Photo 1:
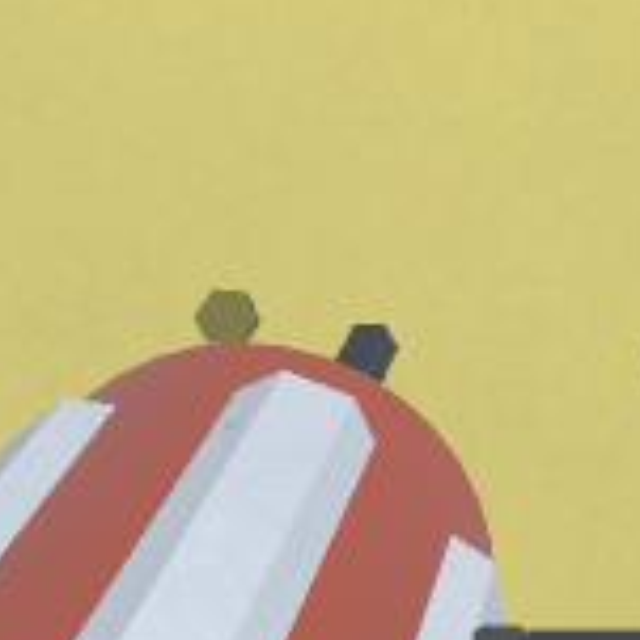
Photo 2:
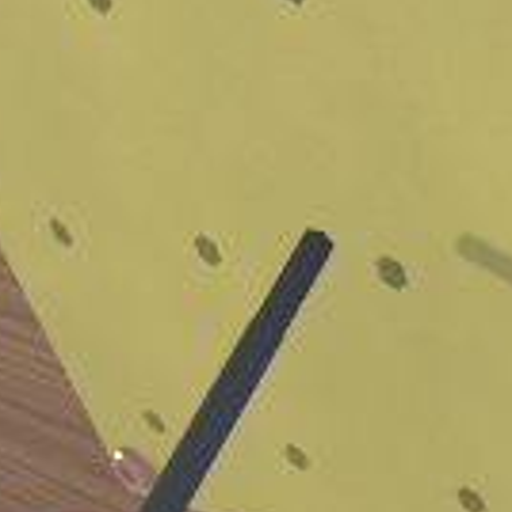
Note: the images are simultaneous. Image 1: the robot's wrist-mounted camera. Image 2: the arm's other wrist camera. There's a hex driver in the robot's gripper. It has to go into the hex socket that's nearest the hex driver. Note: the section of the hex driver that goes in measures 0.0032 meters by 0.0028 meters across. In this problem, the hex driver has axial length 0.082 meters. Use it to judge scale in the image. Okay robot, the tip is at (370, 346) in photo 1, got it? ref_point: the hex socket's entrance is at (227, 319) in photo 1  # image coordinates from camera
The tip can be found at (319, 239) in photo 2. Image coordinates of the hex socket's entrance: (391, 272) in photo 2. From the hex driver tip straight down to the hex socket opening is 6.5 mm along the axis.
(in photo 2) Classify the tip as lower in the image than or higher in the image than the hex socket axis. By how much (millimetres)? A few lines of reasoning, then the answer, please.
Tip at (319, 239), hex socket at (391, 272)
Gap along the axis ≈ 6.5 mm
Pushed straight in, it lands at (367, 199)
Its miss has a component of 71.4 px up in the image
Scale that way ≈ 11.51 px/mm
Offset = 71.4 / 11.51 = 6.2 mm
Final answer: Higher, 6.2 mm
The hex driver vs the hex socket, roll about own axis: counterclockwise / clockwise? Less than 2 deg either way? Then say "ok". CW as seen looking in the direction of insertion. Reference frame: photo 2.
Counterclockwise
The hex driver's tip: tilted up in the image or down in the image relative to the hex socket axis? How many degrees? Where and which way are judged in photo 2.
Up, 17 deg
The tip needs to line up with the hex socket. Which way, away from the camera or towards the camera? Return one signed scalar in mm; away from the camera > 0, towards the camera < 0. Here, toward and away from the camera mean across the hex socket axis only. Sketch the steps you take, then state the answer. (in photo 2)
Tip at (319, 239), hex socket at (391, 272)
Gap along the axis ≈ 6.5 mm
Pushed straight in, it lands at (367, 199)
Its miss has a component of 26.4 px towards the camera
Scale that way ≈ 6.85 px/mm
Offset = 26.4 / 6.85 = 3.9 mm
Final answer: 3.9
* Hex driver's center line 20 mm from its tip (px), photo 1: (315, 454)
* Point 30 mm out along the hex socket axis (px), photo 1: (277, 396)
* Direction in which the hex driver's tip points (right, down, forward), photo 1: [0.00, -0.29, 0.96]
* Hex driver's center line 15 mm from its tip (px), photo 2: (240, 375)
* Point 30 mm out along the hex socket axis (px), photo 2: (162, 472)
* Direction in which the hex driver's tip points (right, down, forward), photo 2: [0.43, -0.83, 0.35]
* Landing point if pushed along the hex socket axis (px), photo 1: (356, 331)
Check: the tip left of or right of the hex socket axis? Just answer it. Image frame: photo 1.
Right
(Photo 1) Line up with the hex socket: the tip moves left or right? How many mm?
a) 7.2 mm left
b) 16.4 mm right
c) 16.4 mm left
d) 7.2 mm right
a
